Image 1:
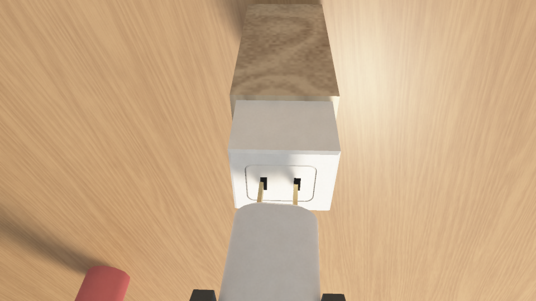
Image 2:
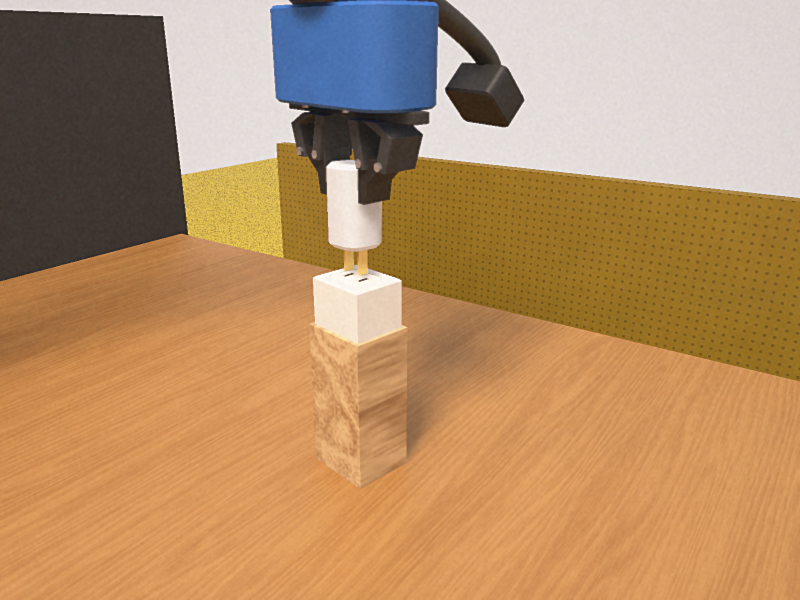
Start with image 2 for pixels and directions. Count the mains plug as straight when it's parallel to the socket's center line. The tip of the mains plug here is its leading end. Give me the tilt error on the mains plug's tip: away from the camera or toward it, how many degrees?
Toward the camera, 3.2°
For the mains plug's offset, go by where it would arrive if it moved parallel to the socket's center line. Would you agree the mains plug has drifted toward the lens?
No
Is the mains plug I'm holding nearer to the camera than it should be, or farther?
It's farther than it should be.
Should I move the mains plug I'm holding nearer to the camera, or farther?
I should move it nearer.
